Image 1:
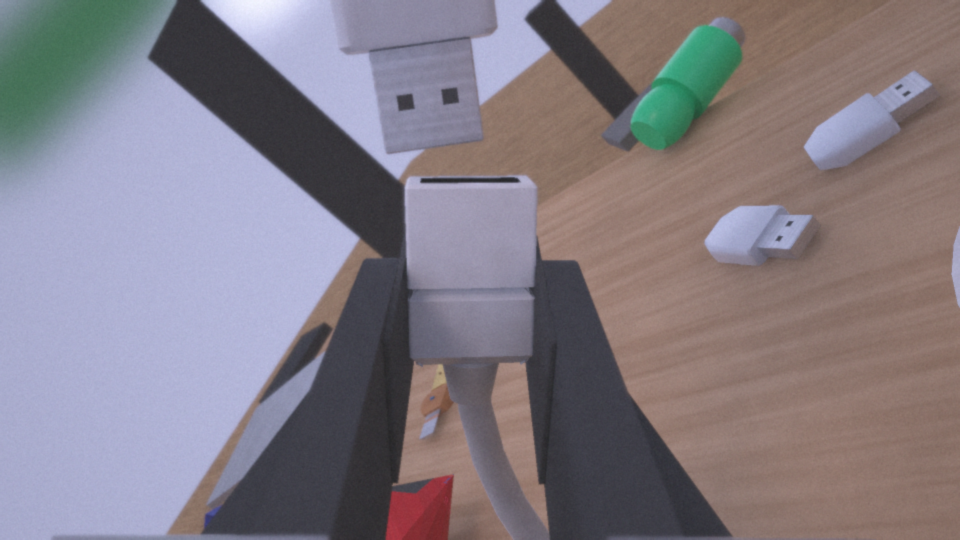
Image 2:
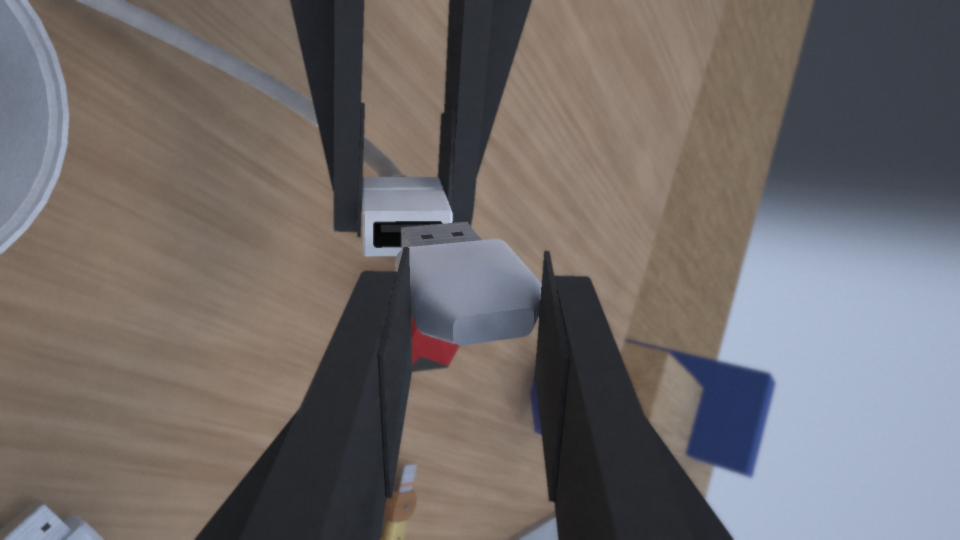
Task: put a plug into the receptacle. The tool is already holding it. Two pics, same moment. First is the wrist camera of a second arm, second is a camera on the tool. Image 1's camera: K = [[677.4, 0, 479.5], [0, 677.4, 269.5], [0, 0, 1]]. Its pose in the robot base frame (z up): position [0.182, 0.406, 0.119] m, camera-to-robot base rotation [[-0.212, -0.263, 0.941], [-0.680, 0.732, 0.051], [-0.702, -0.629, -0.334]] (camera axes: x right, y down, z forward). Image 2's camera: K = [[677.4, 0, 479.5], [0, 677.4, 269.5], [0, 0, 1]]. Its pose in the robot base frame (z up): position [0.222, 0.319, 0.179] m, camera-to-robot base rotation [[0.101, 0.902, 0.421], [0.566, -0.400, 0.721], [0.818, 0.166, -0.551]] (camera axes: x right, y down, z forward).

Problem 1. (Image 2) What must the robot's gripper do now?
Swing the plug's rear end 7° to the left and 2° nearer to the camera, pivoting on its leading end. Shift the plug 5 mm to the left. Then push it straight in.
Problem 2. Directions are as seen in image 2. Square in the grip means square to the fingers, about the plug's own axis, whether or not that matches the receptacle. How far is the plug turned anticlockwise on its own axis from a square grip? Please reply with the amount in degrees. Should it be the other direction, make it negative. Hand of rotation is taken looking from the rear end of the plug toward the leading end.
0
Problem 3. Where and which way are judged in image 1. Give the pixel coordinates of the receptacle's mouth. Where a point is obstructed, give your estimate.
(470, 180)
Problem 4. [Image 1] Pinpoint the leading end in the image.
(434, 146)
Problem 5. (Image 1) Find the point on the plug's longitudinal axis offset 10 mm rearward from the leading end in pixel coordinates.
(422, 62)
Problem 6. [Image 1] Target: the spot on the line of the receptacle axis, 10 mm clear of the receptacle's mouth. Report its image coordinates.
(469, 99)
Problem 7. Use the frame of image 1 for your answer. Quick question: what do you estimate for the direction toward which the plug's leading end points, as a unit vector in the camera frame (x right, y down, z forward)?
[0.13, 0.95, 0.27]
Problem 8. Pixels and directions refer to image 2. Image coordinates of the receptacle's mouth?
(408, 234)
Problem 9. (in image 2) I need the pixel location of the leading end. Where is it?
(434, 235)
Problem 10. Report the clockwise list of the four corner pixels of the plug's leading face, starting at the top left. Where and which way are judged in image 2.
(400, 226), (467, 221), (467, 244), (401, 250)
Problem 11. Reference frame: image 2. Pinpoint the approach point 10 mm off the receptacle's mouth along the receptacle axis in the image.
(411, 255)
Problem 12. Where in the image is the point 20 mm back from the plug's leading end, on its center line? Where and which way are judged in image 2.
(465, 283)
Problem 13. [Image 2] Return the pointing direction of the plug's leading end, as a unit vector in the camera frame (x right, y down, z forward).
[-0.29, -0.40, 0.87]
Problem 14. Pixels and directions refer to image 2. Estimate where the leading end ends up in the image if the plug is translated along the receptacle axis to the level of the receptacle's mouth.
(432, 227)
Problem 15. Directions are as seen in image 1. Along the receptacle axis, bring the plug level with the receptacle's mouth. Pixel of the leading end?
(435, 182)
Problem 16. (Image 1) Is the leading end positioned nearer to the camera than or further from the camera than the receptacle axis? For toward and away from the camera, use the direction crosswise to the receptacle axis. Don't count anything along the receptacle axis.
Nearer
